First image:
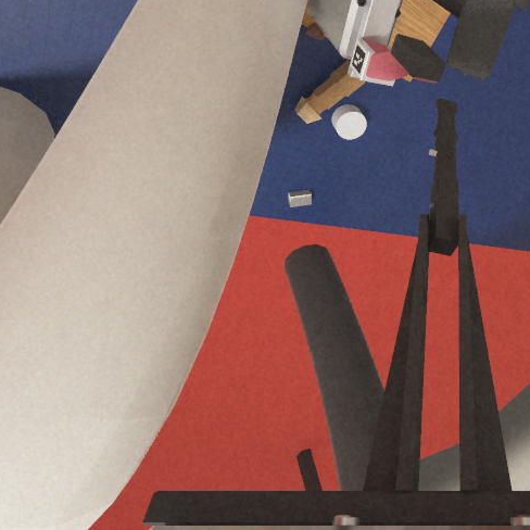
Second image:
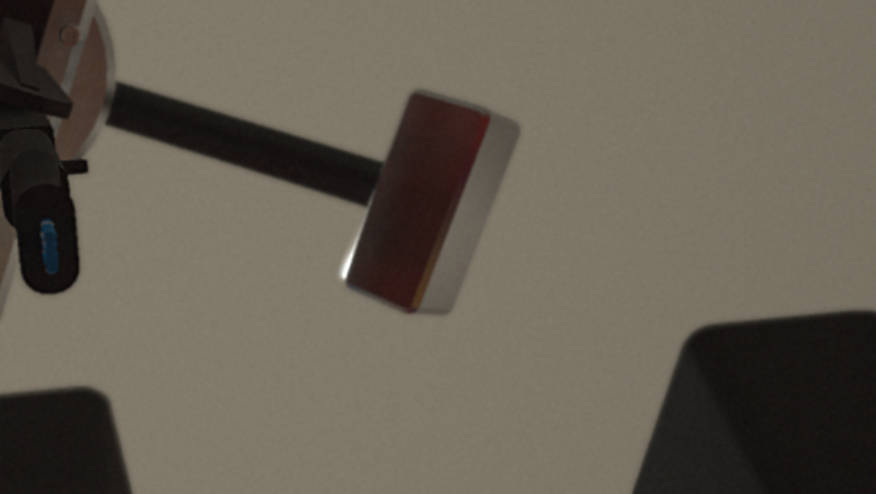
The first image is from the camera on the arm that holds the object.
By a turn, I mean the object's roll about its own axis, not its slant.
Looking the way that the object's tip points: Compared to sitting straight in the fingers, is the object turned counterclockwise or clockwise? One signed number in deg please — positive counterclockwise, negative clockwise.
-22

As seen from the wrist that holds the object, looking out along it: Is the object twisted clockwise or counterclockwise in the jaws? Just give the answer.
Clockwise

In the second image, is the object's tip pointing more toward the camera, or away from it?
Toward

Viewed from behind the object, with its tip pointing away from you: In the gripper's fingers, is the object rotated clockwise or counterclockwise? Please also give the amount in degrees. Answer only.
22 degrees clockwise
